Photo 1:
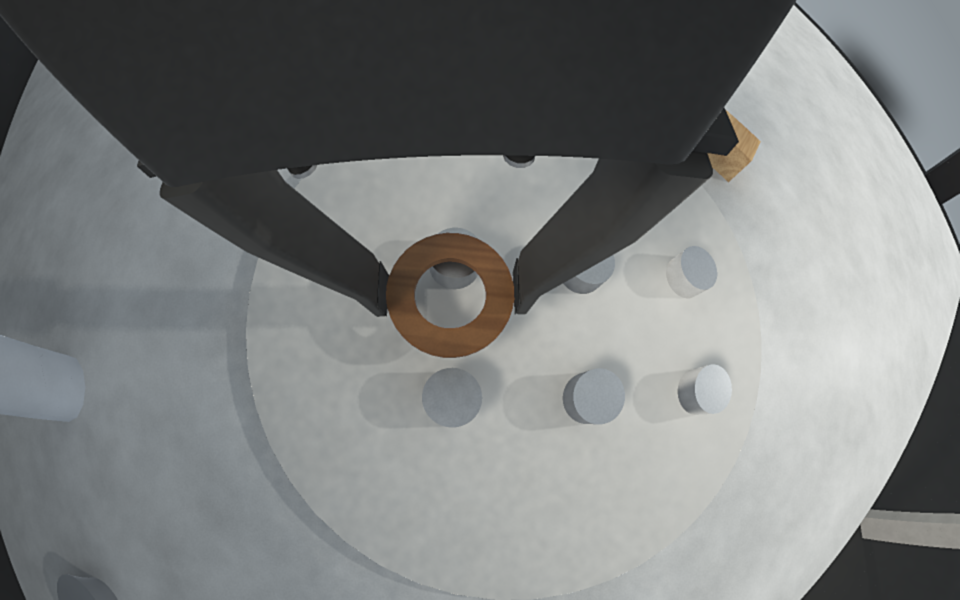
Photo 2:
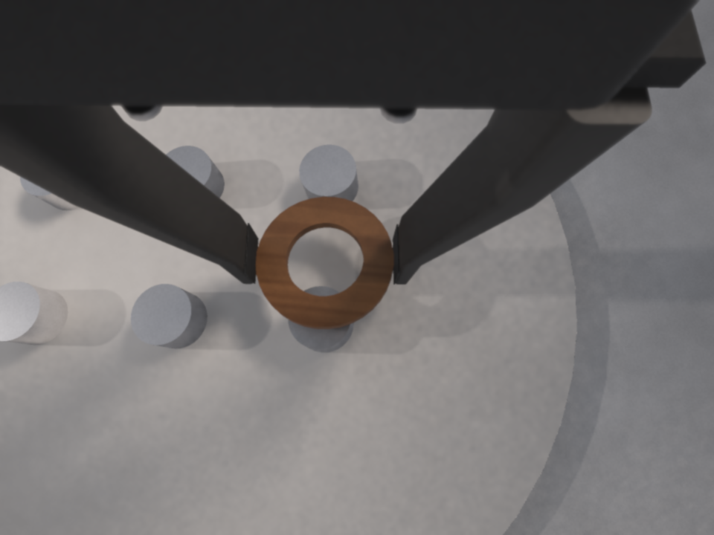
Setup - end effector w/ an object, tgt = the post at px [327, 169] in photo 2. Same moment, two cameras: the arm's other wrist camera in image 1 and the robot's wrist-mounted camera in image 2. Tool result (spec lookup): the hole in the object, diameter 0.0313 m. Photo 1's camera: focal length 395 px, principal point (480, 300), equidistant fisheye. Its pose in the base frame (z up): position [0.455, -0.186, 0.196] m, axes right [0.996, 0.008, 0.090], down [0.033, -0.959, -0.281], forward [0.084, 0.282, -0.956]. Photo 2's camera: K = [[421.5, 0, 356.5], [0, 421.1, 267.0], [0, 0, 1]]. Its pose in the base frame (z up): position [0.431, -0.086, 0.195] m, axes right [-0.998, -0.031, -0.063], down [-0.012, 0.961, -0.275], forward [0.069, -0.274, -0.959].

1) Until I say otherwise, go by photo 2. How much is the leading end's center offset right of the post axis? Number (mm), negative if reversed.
-13.3
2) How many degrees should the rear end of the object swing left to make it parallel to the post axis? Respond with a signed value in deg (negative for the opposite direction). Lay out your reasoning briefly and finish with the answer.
Leading end at (325, 262)
10 mm back along its center line: (323, 253)
If it were straight, that would be at (322, 255)
The difference has a component of 1.1 px right
At about 2.57 px/mm, that's 1.1 / 2.57 = 0.4 mm
Its rear end leans asin(0.4 / 10) = 2° that way, so its leading end points left
Final answer: 2
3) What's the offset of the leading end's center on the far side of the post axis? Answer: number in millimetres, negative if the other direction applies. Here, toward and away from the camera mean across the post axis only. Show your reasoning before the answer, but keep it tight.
Leading end at (325, 262), post at (327, 169)
Gap along the axis ≈ 3.5 mm
Pushed straight on, it lands at (326, 264)
Its miss has a component of 89.9 px closer to the camera
Scale that way ≈ 2.11 px/mm
Offset = 89.9 / 2.11 = 42.6 mm
Final answer: -42.6
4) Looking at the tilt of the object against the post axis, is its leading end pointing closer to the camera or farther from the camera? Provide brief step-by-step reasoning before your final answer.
Leading end at (325, 262)
10 mm back along its center line: (323, 253)
If it were straight, that would be at (322, 255)
The difference has a component of 0.8 px farther from the camera
At about 2.42 px/mm, that's 0.8 / 2.42 = 0.3 mm
Its rear end leans asin(0.3 / 10) = 2° that way, so its leading end points closer to the camera
Final answer: closer
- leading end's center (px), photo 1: (450, 295)
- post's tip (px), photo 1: (452, 397)
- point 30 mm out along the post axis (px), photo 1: (453, 394)
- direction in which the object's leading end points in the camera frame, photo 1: [-0.06, 0.24, 0.97]
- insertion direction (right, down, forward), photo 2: [0.06, 0.28, 0.96]
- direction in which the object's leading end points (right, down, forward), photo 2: [0.03, 0.32, 0.95]
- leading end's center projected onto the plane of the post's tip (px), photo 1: (450, 297)
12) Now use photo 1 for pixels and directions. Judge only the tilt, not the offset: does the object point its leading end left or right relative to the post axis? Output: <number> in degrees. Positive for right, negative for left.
2
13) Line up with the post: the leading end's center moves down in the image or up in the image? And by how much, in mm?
44.6 mm down
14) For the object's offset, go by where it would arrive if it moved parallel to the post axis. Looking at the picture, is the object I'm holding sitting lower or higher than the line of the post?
higher
